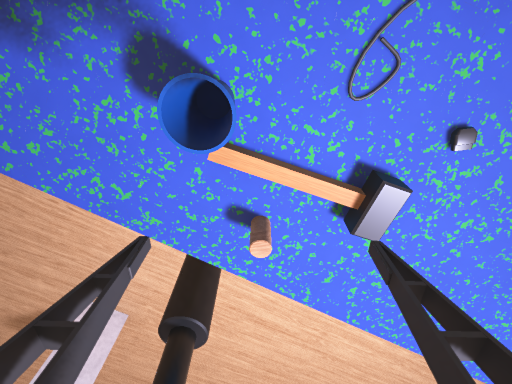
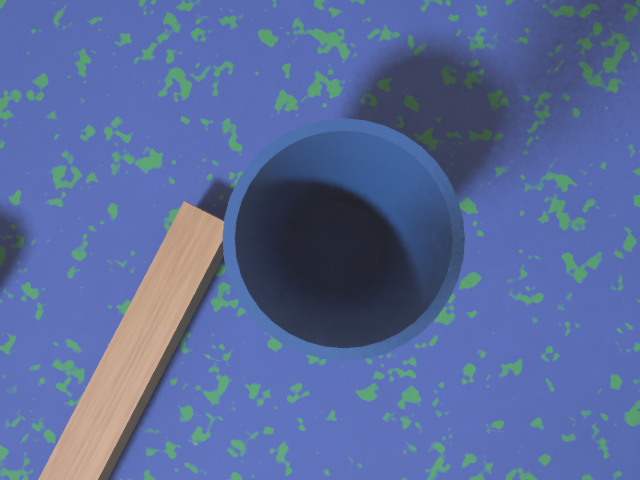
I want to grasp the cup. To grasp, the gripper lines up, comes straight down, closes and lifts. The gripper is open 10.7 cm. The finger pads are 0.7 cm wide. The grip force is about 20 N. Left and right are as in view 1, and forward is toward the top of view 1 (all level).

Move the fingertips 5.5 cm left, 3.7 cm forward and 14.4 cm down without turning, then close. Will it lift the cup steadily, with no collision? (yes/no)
yes
